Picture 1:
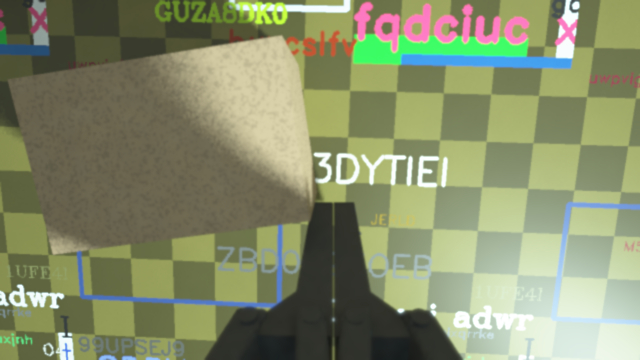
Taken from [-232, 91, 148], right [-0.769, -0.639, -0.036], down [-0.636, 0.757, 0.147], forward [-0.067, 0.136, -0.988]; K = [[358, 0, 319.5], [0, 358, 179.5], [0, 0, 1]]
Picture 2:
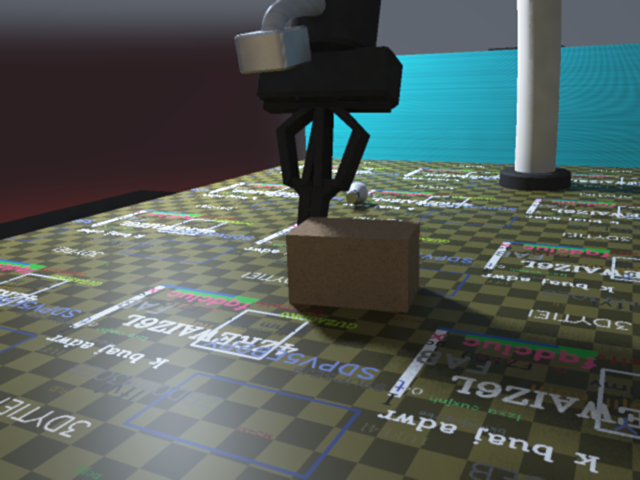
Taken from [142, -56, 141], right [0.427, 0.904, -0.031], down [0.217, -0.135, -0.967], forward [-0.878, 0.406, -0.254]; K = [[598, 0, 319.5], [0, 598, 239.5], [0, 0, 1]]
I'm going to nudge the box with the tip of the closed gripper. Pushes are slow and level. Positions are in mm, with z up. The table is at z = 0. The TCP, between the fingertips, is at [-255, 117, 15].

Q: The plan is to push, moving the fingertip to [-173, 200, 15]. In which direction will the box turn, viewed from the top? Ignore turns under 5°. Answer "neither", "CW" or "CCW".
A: neither

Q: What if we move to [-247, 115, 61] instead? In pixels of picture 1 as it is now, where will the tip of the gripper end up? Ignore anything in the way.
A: [318, 237]

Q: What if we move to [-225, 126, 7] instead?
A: [264, 182]
